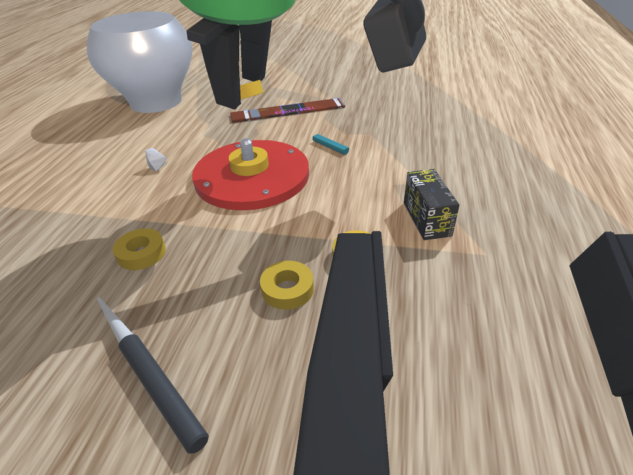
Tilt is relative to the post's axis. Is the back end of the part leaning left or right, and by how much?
Left, 8.7°
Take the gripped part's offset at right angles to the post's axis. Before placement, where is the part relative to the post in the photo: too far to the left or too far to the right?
It's too far to the right.
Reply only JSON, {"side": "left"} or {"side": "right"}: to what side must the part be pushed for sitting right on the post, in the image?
{"side": "left"}
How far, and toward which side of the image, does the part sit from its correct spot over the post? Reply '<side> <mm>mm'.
right 3mm
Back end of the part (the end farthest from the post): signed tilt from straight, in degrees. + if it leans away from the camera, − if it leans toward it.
20.5°
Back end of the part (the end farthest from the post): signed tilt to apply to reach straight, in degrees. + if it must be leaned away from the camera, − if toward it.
-20.5°
